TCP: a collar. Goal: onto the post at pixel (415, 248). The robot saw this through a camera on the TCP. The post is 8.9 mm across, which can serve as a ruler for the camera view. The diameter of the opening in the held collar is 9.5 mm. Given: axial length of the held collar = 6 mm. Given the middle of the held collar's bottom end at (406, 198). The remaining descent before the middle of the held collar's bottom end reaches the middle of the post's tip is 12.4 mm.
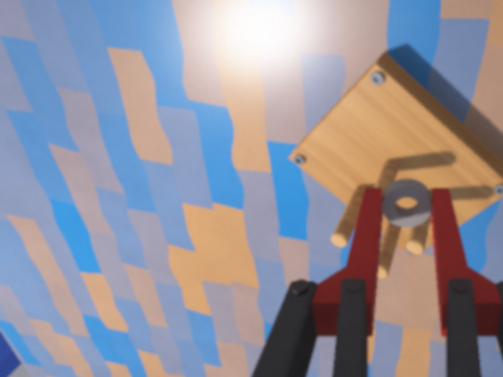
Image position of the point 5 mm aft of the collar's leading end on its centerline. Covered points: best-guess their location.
(406, 205)
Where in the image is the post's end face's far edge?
(414, 253)
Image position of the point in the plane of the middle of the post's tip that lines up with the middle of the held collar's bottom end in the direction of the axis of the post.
(411, 180)
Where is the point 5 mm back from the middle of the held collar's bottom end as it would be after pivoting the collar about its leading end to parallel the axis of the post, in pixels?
(404, 206)
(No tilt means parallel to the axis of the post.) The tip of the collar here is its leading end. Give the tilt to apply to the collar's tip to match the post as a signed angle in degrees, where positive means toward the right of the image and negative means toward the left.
+10°
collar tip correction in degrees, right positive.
10
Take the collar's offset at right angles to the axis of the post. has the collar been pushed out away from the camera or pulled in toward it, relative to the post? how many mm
pulled in toward the camera, 39 mm
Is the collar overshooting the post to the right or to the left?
left
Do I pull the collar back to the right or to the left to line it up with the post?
right
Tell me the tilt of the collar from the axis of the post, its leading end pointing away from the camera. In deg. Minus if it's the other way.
+5
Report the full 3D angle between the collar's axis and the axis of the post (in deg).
11
